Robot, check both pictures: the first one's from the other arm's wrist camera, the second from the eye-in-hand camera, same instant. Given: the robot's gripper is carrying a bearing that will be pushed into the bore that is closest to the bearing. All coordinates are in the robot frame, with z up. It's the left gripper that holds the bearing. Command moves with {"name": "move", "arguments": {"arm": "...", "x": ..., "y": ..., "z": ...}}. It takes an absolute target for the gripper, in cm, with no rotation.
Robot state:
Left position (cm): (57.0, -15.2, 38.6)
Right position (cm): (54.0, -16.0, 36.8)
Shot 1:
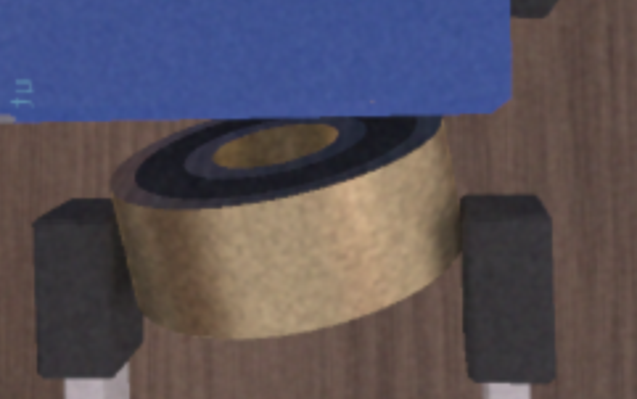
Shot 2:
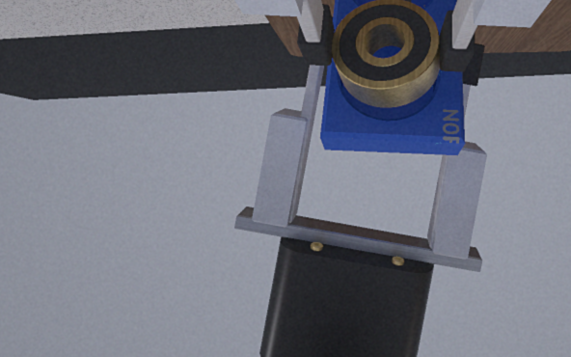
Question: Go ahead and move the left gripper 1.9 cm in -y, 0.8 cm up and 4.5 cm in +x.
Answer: {"name": "move", "arguments": {"arm": "left", "x": 61.5, "y": -17.1, "z": 39.4}}
